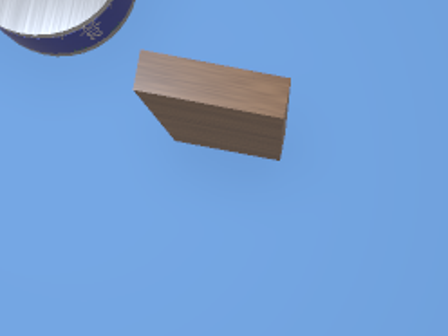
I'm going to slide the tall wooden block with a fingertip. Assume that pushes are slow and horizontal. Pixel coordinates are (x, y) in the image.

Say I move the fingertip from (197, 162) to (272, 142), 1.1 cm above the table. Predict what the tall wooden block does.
It slides, and turns counterclockwise by about 15° (seen from above).
